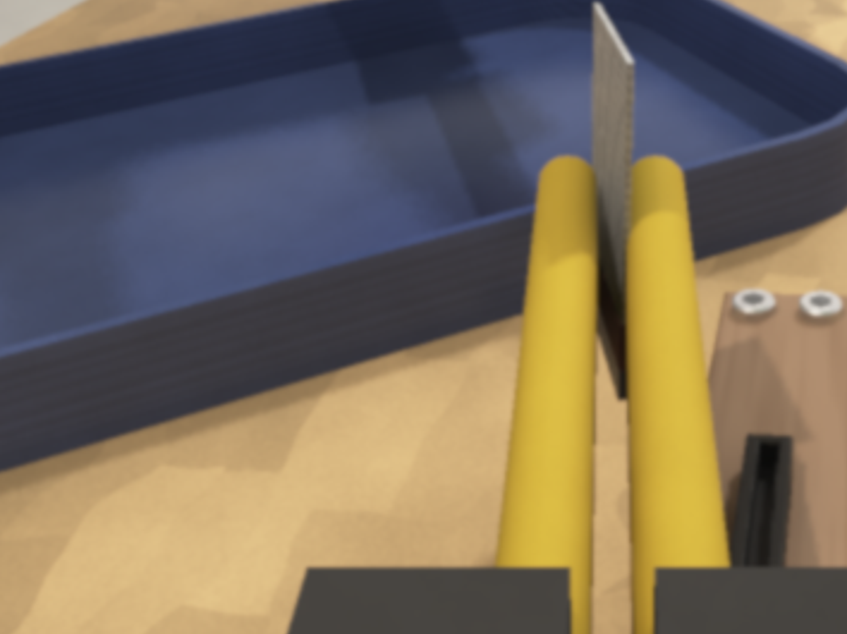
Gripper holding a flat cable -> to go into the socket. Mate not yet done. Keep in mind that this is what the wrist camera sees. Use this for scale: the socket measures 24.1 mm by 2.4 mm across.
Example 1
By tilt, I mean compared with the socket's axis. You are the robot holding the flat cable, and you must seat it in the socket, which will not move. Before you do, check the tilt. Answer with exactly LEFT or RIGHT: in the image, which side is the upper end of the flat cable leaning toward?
RIGHT
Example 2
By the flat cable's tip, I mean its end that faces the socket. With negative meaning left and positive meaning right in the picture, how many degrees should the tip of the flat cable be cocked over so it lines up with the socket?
5°
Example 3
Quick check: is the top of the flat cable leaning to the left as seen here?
No.
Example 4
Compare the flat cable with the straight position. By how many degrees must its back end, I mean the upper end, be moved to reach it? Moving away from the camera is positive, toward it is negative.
-3°
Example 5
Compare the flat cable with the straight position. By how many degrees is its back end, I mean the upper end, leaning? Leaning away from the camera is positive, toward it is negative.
+3°
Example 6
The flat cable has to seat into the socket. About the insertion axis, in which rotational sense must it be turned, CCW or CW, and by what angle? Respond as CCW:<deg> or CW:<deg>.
CW:20
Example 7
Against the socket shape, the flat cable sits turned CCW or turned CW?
CCW
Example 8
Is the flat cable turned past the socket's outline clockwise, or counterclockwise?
counterclockwise
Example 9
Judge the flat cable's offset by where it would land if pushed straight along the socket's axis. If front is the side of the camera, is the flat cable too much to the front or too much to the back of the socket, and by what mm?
Too much to the back, 20.2 mm.
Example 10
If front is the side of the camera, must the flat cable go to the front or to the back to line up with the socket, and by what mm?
To the front, 20.2 mm.
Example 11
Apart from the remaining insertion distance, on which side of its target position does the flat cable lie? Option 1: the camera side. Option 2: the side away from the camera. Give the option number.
2
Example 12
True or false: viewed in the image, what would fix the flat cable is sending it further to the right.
True
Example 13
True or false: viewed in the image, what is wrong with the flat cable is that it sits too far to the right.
False
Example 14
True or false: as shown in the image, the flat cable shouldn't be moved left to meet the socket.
True
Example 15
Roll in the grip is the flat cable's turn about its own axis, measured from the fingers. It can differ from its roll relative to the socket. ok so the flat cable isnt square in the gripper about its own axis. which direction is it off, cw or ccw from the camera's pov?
ccw
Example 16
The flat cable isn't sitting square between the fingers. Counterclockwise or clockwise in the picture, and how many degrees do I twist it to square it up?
Clockwise, 9°
